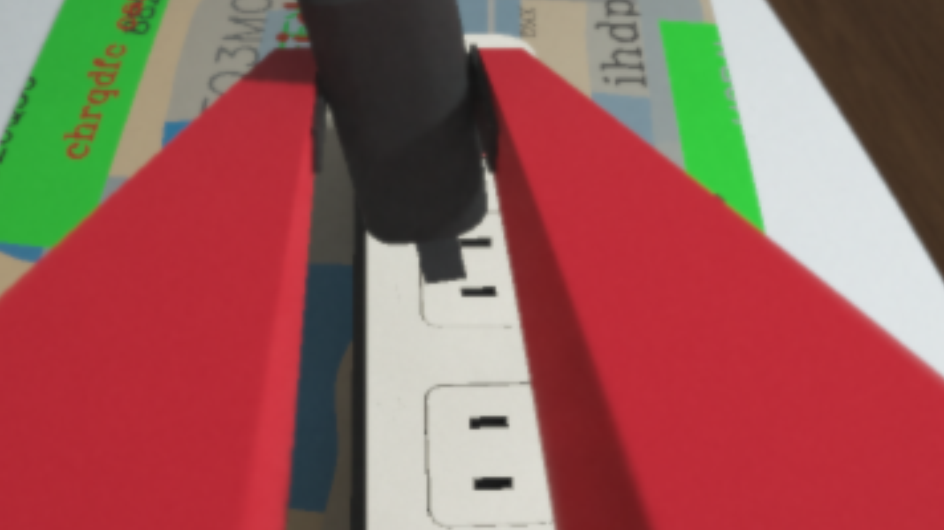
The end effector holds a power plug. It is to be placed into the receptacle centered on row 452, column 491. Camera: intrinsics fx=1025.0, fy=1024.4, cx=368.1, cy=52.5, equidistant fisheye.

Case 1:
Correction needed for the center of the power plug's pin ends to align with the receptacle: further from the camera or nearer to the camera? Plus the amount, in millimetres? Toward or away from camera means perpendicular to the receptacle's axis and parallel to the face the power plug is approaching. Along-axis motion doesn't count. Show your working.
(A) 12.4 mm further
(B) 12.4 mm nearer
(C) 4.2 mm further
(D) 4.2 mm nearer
Tip at [444, 249], receptacle at [491, 452]
Gap along the axis ≈ 43.9 mm
Pushed straight in, it lands at [431, 385]
Its miss has a component of 57.8 px further from the camera
Scale that way ≈ 4.67 px/mm
Offset = 57.8 / 4.67 = 12.4 mm
Answer: B
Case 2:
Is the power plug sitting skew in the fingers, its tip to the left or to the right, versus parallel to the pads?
right
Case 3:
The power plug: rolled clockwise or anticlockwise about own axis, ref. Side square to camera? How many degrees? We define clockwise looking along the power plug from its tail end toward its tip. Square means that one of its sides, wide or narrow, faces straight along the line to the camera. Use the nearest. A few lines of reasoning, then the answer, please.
Across its tip, its midline runs from [424, 252] to [464, 246]
Square to the camera, that would run from [424, 254] to [464, 244]
So it's rolled about 7° clockwise
Answer: clockwise, 7°
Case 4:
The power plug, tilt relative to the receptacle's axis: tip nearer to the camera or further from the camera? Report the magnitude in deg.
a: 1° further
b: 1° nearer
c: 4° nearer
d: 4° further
c
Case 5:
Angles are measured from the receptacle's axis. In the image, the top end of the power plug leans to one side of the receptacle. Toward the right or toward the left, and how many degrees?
Toward the left, 13°
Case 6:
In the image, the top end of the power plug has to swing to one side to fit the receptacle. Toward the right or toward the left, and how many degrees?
Toward the right, 13°
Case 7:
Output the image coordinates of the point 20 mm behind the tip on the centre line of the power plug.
[422, 156]
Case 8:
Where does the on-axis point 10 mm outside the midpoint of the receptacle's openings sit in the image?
[496, 428]
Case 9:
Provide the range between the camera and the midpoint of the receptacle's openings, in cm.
19.3 cm
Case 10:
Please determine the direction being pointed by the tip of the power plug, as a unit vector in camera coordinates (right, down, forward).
[0.21, 0.79, 0.57]
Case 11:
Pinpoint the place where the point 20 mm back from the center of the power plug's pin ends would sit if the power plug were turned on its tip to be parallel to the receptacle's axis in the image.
[452, 165]
